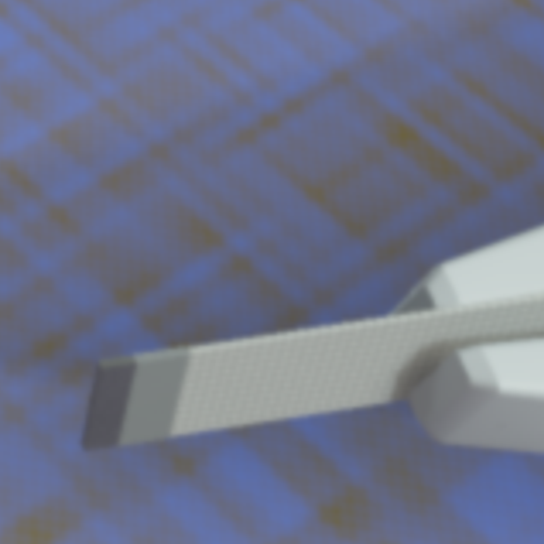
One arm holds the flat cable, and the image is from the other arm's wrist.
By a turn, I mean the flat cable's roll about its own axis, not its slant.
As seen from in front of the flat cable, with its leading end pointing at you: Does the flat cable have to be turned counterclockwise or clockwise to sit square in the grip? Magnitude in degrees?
Clockwise, 18°
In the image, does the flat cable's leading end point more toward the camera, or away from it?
Toward
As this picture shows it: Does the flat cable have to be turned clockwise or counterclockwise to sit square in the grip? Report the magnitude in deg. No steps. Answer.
Clockwise, 18°
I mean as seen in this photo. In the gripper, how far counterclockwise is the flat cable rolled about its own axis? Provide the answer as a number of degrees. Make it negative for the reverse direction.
18
